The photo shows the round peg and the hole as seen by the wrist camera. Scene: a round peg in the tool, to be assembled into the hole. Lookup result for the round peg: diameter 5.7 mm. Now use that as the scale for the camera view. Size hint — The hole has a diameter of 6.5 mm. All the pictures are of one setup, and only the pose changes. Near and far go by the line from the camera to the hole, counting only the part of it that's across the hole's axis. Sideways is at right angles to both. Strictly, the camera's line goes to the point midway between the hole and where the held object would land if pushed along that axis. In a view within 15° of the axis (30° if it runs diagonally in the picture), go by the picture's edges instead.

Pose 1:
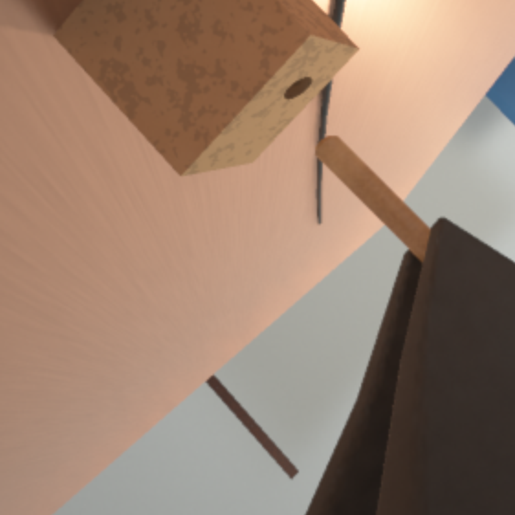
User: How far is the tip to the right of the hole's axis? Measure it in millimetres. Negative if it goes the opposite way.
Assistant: -3.6
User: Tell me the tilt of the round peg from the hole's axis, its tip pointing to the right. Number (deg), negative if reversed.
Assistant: -2
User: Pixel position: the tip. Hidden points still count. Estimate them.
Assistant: [323, 142]
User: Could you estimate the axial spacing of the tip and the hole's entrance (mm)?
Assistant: 11.3

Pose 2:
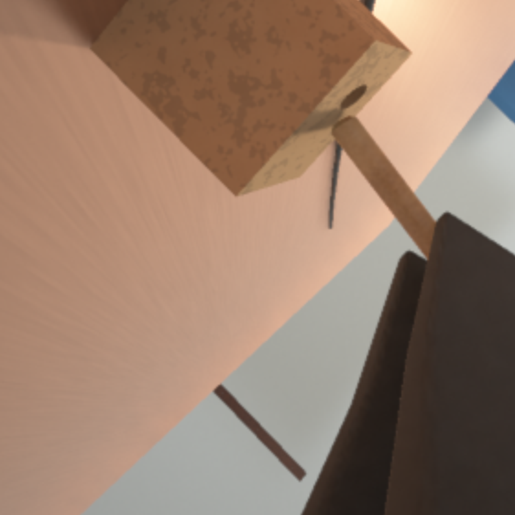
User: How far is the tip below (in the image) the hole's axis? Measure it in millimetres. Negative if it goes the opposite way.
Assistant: 4.8
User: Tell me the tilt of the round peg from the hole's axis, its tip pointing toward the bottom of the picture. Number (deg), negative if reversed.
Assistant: -8
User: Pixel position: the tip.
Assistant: [341, 121]
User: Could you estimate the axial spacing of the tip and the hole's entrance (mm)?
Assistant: 0.9

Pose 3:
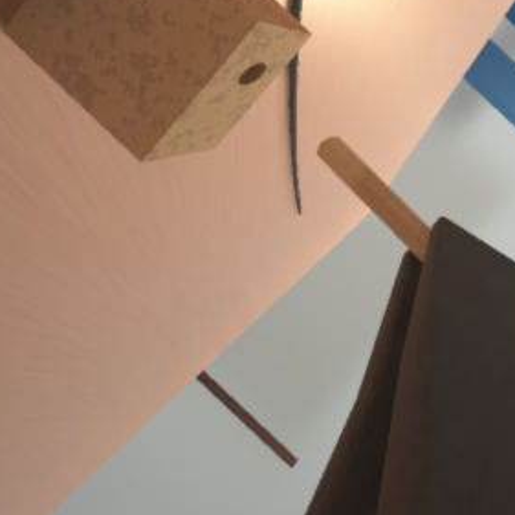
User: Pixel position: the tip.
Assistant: [325, 143]
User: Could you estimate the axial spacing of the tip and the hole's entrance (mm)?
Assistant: 21.5

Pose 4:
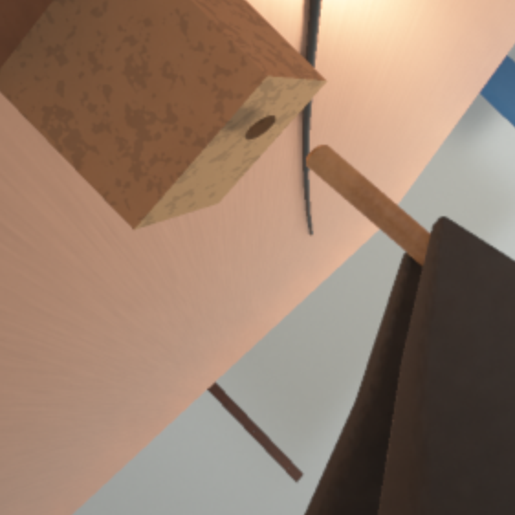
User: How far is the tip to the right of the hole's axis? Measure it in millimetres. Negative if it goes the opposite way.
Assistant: 3.6
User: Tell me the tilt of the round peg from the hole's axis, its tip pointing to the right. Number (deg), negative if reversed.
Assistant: -4
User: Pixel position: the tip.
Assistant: [313, 152]
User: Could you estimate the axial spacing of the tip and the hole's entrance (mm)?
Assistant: 9.0

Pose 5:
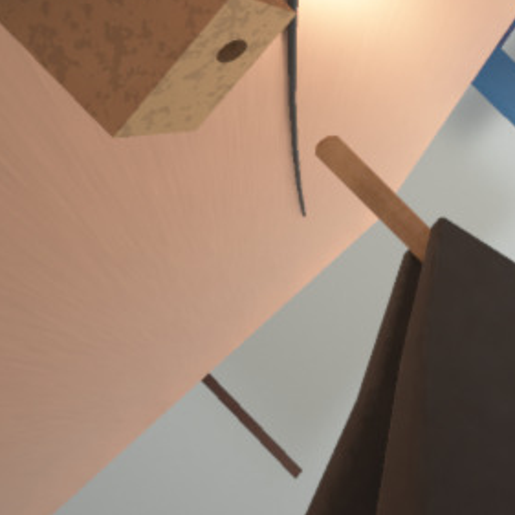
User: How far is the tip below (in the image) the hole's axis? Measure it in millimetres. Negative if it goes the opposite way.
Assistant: 0.0
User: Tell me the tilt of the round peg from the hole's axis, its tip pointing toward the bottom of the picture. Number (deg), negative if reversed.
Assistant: 0
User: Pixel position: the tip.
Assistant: [323, 142]
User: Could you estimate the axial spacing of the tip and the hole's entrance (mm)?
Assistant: 26.6

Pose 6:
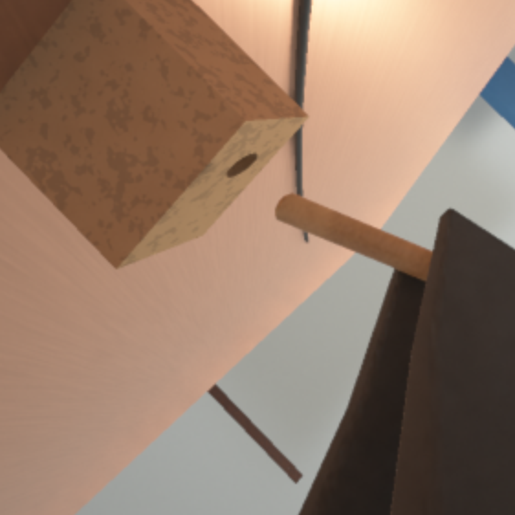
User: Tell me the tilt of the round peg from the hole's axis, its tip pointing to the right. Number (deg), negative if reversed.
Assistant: -21
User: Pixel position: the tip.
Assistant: [280, 204]
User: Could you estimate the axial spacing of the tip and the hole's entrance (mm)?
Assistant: 10.3
